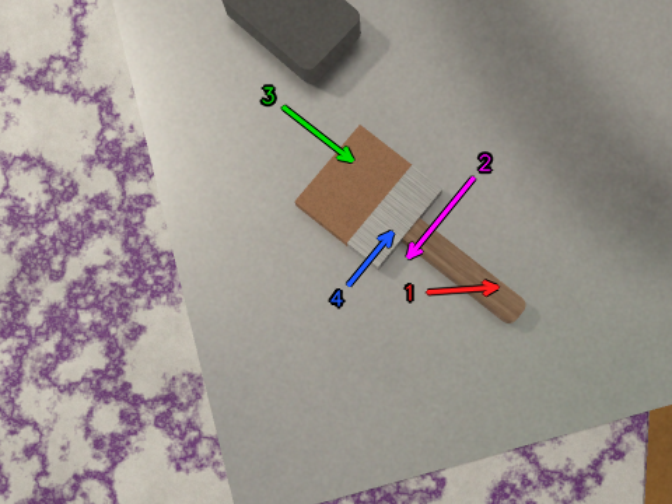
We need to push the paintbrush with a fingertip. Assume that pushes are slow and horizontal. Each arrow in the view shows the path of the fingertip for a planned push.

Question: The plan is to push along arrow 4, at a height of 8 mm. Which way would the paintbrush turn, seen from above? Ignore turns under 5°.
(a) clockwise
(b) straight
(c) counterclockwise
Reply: b
